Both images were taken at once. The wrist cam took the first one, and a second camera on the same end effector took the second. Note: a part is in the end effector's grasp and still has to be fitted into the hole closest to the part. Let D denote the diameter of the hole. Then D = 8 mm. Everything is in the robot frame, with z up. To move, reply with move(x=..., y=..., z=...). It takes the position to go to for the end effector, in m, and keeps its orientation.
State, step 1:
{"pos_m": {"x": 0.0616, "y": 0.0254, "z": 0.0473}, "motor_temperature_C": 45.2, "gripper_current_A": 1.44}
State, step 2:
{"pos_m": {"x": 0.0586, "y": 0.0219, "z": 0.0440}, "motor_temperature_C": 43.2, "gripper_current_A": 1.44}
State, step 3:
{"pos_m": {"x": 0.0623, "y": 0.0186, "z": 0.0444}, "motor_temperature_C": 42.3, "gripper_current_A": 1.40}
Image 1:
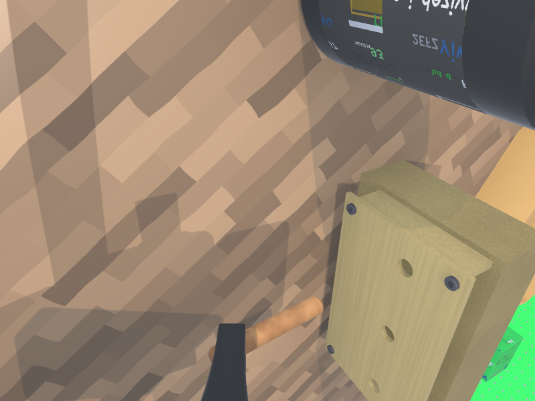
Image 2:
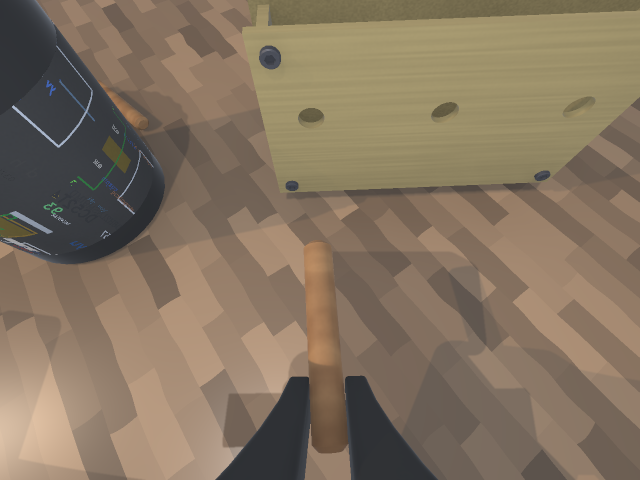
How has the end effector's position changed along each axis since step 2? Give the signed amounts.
{"x": 0.0037, "y": -0.0033, "z": 0.0004}
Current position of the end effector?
{"x": 0.0623, "y": 0.0186, "z": 0.0444}
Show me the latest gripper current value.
1.40 A
